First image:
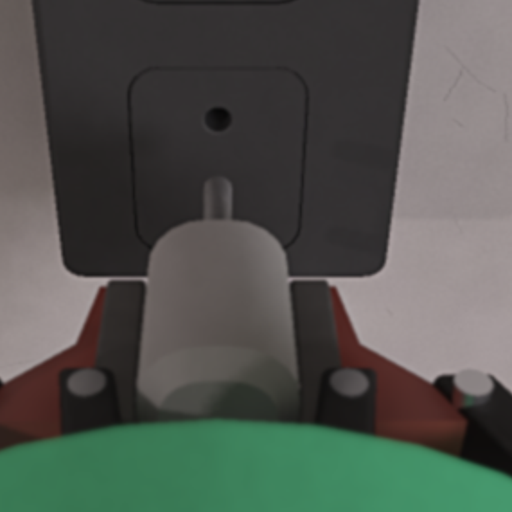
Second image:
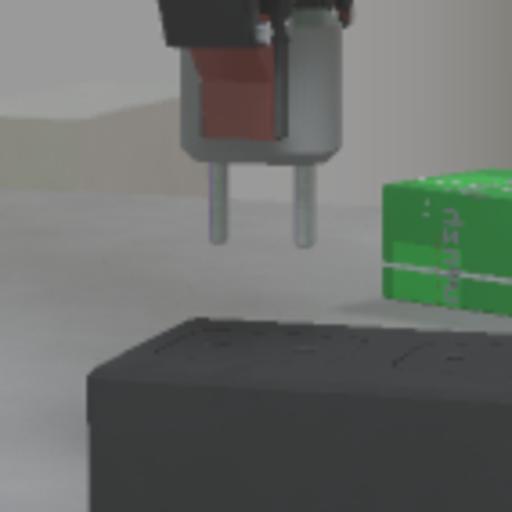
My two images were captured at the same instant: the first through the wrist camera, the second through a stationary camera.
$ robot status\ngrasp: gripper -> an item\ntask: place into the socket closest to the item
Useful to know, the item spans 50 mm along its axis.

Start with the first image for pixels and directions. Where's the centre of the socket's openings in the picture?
x=217, y=165

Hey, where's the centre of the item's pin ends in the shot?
x=217, y=234

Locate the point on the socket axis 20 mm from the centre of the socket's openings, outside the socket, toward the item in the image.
x=217, y=227

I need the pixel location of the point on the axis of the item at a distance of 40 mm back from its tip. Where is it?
x=217, y=407

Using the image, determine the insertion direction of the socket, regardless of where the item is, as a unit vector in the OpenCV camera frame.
[0.00, -0.58, 0.82]

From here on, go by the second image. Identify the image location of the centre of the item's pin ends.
x=261, y=243

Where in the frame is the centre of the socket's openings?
x=261, y=346

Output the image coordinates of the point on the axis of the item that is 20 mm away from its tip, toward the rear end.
x=261, y=149

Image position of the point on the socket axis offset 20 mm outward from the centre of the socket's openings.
x=261, y=253

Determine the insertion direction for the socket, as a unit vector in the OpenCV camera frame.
[0.00, 1.00, 0.08]

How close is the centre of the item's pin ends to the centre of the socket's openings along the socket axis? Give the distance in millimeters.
22.1 mm

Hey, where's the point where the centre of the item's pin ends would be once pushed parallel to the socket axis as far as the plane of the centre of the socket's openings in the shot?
x=261, y=346

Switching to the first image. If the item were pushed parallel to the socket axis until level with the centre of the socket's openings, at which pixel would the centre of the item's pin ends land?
x=217, y=165

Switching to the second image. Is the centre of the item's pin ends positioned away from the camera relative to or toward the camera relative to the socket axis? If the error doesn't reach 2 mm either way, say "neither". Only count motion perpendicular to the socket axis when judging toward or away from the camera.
neither

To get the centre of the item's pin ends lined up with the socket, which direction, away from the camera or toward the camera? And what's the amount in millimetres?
0.0 mm
